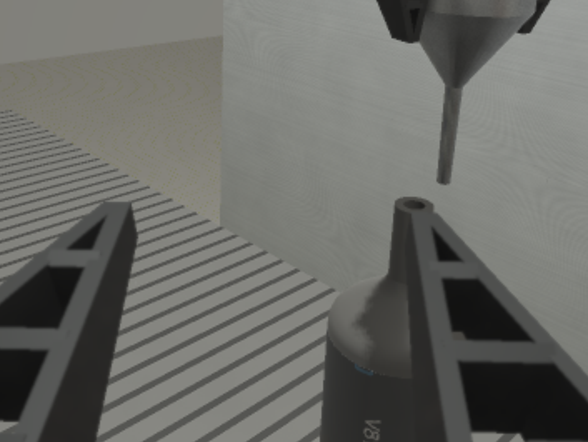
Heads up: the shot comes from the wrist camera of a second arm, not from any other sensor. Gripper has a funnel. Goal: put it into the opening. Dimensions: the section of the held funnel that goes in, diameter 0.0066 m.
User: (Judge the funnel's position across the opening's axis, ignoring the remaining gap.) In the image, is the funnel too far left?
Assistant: No
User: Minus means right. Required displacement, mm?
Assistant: 9.6 mm
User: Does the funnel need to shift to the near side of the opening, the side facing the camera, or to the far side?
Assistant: near
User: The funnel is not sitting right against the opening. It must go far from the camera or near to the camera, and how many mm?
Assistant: Near to the camera, by 22.3 mm.
